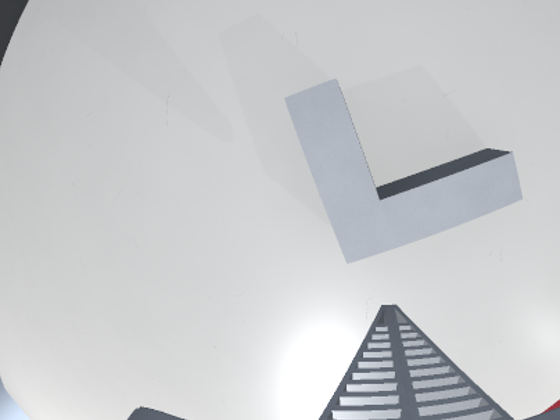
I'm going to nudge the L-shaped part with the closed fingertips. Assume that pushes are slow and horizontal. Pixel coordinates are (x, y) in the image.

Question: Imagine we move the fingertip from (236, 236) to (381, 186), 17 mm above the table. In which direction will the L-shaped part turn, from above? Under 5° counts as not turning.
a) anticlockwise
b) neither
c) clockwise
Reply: b
